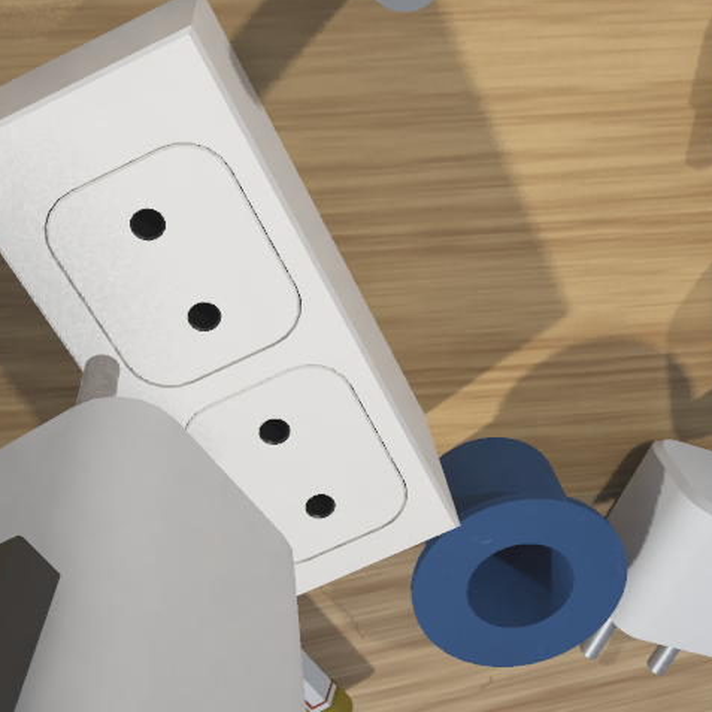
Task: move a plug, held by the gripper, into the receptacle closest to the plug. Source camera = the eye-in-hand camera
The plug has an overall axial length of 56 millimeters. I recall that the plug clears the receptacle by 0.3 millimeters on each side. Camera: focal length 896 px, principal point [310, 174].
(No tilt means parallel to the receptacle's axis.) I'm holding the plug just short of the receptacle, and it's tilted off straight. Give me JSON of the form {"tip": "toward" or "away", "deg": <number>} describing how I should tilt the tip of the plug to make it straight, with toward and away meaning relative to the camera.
{"tip": "away", "deg": 5}
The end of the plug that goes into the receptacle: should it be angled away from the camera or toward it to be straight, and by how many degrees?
Away from the camera, 5°
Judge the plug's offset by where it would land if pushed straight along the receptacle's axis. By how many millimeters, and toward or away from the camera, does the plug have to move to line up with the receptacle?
4 mm toward the camera.
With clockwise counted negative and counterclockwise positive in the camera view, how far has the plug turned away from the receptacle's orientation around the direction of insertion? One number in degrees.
+7°
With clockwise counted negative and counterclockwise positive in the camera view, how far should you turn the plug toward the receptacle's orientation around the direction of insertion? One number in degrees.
-7°
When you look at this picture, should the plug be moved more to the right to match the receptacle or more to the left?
right
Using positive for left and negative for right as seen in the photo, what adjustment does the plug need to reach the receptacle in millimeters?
-1 mm
